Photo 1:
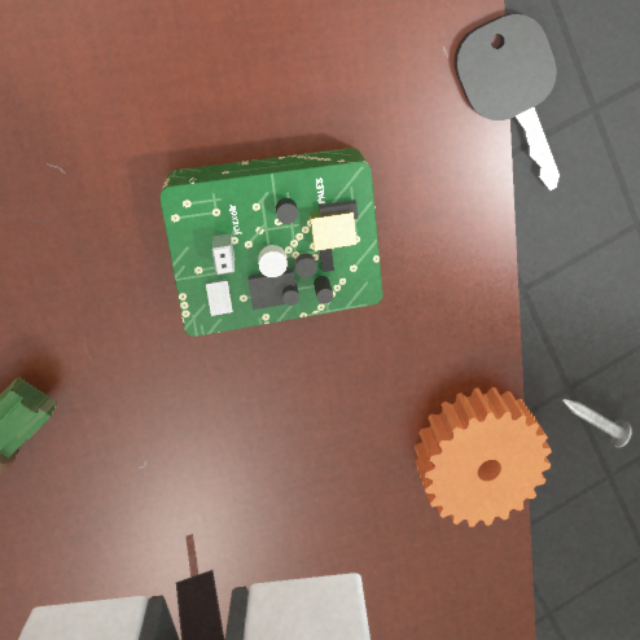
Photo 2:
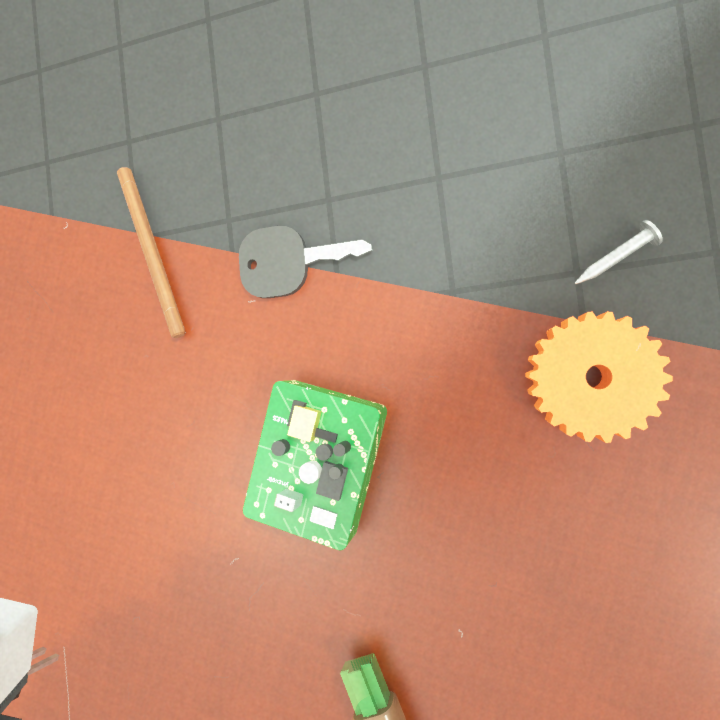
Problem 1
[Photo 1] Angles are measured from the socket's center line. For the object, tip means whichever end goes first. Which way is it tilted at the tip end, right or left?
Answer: left
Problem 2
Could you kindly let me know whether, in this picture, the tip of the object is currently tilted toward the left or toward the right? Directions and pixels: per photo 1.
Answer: The tip is tilted toward the left.
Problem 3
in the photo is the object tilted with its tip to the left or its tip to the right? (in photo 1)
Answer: left
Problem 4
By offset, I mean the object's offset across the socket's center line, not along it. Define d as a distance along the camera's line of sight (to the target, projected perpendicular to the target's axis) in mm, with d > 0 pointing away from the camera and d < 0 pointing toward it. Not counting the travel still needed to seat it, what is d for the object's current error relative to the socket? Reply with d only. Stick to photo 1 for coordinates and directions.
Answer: -2.7
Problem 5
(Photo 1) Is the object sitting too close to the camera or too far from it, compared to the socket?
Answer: Too close
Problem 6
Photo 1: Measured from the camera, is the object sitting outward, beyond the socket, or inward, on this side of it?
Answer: Inward
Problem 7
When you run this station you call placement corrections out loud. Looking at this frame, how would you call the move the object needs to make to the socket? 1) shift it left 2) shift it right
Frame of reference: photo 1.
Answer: 2
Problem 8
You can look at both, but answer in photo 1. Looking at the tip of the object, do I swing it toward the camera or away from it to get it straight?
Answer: Toward
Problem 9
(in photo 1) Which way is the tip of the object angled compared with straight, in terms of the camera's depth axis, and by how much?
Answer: Away from the camera, 3°
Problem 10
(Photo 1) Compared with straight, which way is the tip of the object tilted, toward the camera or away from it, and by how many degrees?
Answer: Away from the camera, 3°
